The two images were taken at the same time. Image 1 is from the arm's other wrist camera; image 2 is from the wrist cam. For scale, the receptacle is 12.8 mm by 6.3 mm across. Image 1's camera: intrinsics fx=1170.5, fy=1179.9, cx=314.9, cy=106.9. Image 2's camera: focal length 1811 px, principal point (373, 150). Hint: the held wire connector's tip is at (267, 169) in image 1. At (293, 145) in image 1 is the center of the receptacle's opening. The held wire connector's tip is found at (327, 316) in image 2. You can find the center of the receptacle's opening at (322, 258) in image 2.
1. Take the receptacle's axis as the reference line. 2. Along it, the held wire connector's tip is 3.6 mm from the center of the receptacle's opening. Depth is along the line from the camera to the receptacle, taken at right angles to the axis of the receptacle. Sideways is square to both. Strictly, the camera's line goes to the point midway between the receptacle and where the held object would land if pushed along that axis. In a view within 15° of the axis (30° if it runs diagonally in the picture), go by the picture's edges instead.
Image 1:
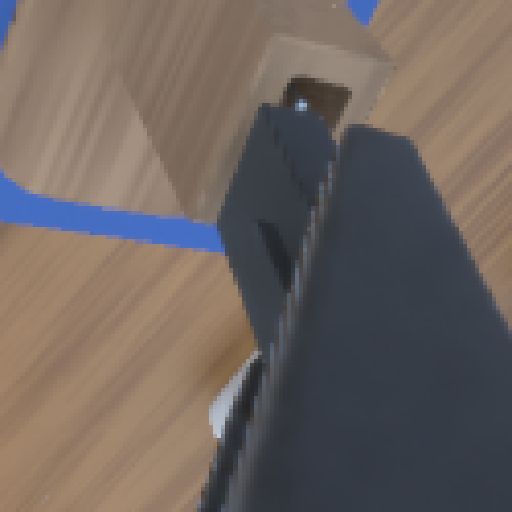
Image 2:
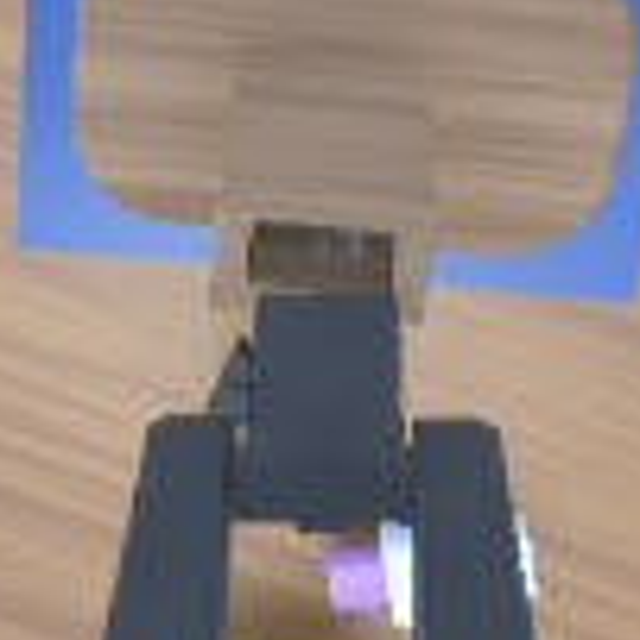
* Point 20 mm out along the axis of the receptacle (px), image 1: (389, 296)
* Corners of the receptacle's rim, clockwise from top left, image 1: (292, 73), (355, 88), (294, 211), (232, 201)
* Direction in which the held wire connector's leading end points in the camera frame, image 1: [-0.27, -0.50, 0.82]
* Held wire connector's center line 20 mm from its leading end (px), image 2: (323, 469)
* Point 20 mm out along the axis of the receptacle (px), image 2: (318, 380)
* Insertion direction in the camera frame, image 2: [-0.01, -0.41, 0.91]
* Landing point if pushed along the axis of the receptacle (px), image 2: (327, 295)
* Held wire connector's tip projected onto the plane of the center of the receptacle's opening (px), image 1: (253, 146)
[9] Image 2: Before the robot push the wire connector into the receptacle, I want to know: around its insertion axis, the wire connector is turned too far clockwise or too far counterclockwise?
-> Too far counterclockwise
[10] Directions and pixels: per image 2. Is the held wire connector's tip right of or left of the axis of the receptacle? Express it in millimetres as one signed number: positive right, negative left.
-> +1
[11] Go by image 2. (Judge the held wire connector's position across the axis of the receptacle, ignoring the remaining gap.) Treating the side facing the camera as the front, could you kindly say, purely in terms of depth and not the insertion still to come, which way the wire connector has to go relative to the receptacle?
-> Toward the front
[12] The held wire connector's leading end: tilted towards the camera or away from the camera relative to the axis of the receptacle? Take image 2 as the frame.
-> Towards
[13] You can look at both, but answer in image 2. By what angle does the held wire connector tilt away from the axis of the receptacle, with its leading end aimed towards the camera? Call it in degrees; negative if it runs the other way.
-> +6
